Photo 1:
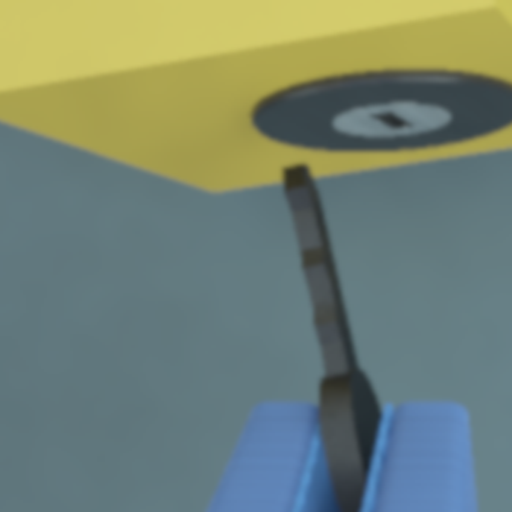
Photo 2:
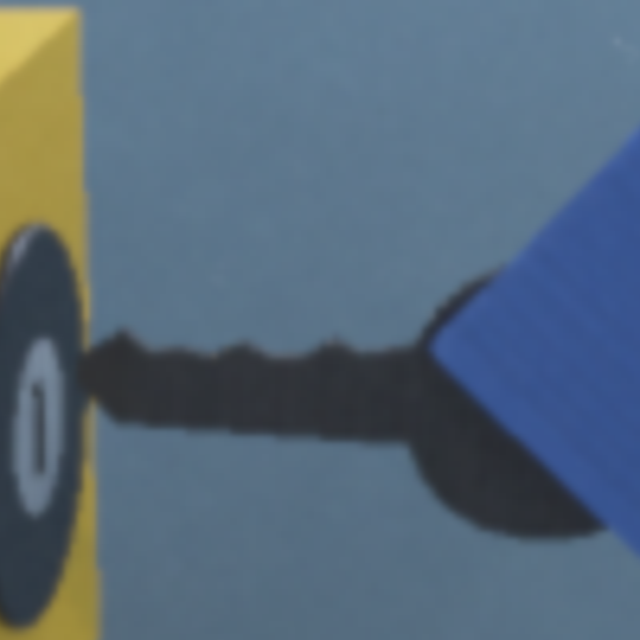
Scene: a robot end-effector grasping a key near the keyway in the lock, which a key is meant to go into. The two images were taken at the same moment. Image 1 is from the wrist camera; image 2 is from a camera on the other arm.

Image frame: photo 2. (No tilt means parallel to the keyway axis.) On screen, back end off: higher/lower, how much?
Lower, 2°
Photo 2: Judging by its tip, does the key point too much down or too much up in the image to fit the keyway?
up
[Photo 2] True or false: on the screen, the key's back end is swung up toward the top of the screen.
False
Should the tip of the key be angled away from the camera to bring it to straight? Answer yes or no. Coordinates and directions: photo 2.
yes
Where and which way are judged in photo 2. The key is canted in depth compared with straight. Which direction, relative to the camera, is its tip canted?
Toward the camera
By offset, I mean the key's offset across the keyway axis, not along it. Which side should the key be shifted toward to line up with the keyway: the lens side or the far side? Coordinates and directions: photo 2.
the far side
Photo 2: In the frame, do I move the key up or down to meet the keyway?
down
